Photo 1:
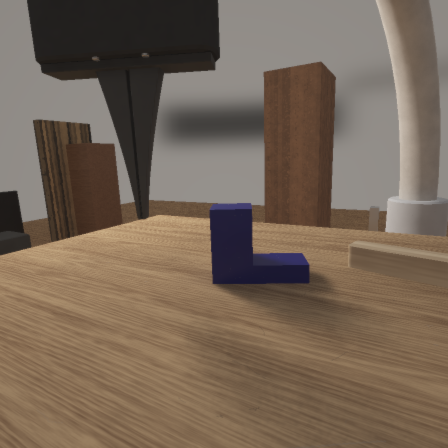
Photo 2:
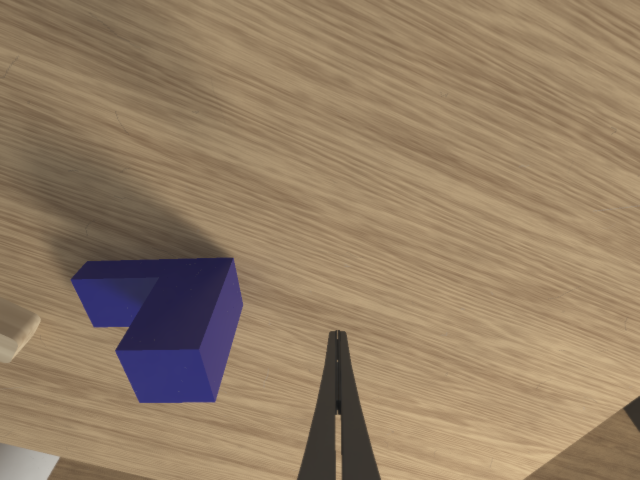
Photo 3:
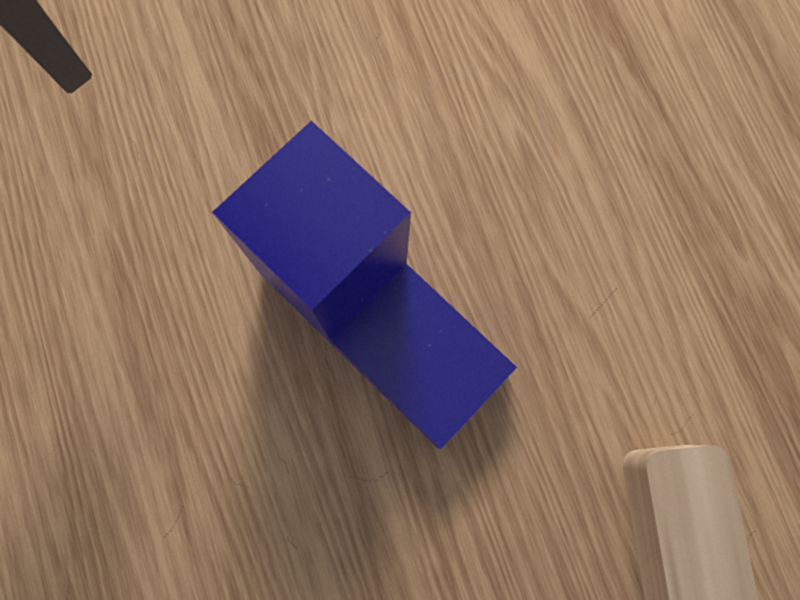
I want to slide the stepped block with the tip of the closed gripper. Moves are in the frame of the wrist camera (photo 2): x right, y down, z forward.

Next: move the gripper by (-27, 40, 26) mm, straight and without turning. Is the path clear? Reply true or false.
true

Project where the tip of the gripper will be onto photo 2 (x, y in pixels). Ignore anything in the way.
(274, 412)

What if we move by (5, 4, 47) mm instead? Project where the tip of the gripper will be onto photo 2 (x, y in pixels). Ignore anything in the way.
(342, 322)
